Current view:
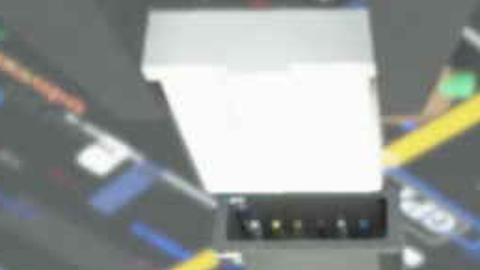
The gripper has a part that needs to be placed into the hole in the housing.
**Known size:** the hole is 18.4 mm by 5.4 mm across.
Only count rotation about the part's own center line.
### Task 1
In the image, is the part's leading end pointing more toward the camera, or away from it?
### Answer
Away
